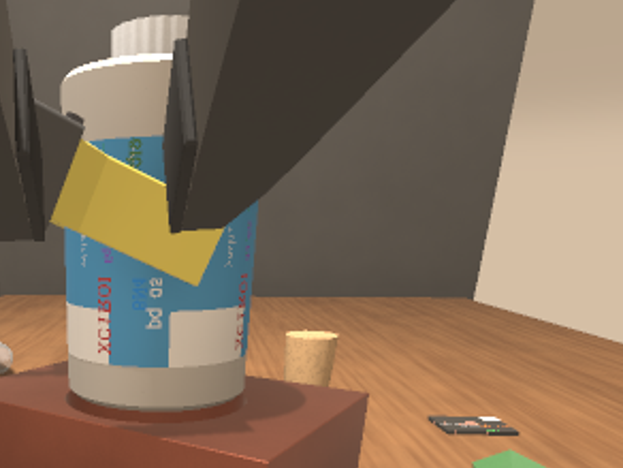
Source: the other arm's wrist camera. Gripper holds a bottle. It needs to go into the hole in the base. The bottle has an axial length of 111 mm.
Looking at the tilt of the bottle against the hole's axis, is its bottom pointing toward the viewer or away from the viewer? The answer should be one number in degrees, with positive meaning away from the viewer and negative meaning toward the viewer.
0
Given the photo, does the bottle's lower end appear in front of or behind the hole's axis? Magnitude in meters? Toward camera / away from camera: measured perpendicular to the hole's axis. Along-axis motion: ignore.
Unclear from this view: probably between 0.0080 m in front and 0.0060 m behind. I'd look again from closer, or from another side.
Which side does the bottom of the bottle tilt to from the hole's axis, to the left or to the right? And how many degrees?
0°
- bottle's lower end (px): (155, 388)
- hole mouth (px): (154, 396)
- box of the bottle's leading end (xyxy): [74, 370, 237, 411]
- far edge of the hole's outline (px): (155, 376)
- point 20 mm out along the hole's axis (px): (155, 342)
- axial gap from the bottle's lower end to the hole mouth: 0.0030 m
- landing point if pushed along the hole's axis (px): (155, 396)
